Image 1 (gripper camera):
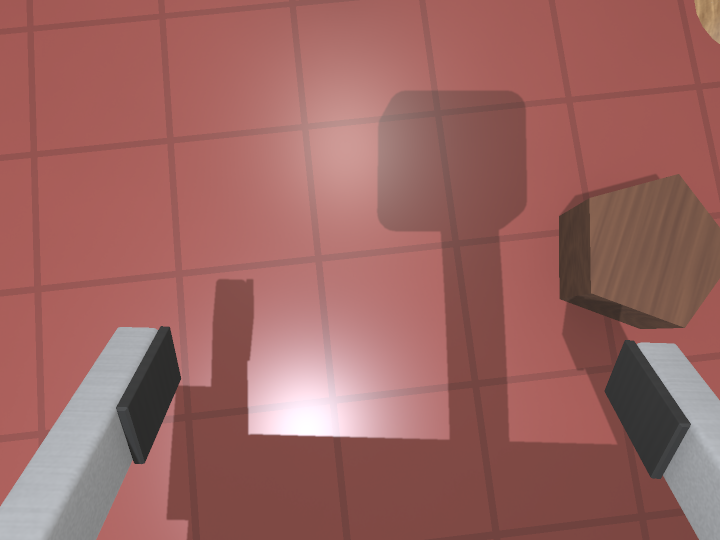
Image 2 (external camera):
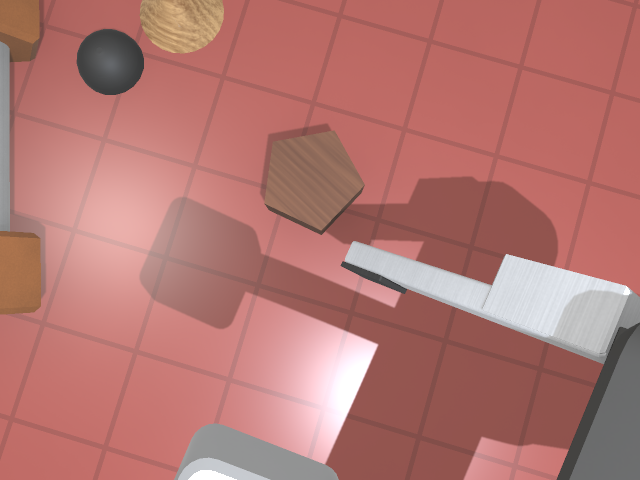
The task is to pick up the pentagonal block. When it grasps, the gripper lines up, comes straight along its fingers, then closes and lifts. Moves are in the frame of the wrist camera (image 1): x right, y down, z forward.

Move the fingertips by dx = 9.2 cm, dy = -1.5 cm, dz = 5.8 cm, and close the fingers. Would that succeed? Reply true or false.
true
